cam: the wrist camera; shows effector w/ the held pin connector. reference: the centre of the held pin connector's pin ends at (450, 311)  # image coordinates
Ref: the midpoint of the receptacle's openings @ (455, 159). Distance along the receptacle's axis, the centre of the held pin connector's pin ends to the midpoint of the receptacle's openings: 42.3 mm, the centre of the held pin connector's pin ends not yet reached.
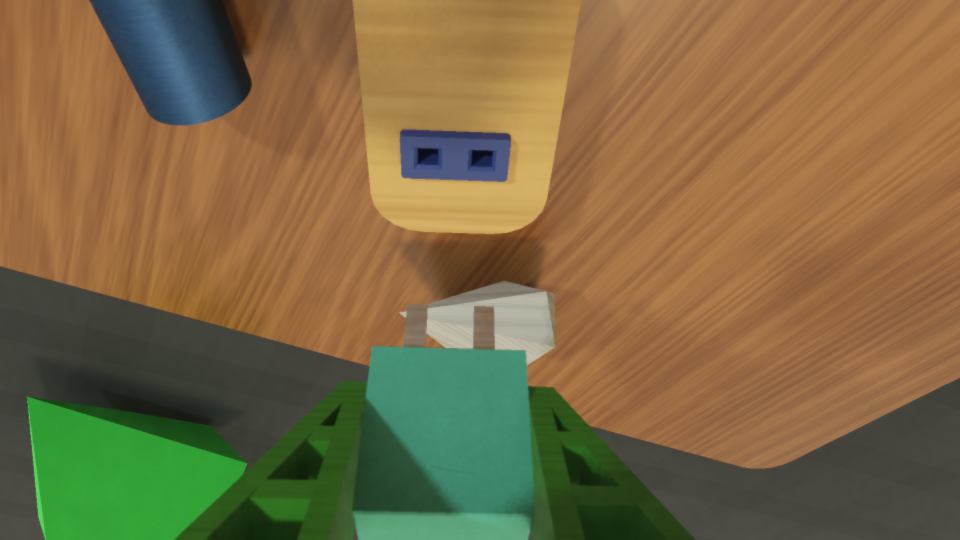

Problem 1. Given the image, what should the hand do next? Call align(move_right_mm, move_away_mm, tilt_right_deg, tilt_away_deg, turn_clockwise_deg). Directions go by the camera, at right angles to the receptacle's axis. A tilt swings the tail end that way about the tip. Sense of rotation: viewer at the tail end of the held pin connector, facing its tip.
align(0.1, 0.5, 0, 0, 0)

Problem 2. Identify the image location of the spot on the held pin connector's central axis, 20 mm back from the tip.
(447, 409)

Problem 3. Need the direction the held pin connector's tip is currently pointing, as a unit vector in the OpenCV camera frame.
[0.00, -0.76, 0.65]

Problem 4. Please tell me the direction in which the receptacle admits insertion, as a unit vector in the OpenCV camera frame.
[-0.01, -0.76, 0.65]

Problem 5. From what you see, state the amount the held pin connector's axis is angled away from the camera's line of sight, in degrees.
53

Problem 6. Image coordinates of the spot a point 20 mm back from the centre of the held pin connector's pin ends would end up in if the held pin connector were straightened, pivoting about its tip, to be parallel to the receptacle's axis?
(447, 409)

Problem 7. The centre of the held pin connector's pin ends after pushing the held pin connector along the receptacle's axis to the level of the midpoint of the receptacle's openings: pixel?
(454, 158)

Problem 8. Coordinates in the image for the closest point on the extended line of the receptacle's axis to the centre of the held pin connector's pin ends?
(451, 312)
